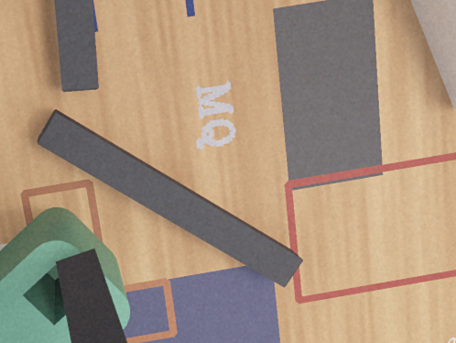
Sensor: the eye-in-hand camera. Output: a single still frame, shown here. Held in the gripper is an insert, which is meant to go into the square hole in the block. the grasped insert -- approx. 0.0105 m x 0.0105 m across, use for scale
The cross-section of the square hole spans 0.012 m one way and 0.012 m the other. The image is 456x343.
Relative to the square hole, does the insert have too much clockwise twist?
Yes.
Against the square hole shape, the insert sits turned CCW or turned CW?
CW
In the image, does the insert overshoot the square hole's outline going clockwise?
Yes.
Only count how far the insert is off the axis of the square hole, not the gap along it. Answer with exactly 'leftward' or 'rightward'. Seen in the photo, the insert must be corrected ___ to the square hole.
leftward
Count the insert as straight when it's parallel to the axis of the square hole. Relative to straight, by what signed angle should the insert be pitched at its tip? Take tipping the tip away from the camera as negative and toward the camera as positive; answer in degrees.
-5°
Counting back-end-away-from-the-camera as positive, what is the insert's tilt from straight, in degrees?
5 degrees
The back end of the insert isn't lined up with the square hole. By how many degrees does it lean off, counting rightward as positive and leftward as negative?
+4°
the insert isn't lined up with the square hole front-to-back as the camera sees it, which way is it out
forward, toward the camera
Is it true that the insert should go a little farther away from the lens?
Yes
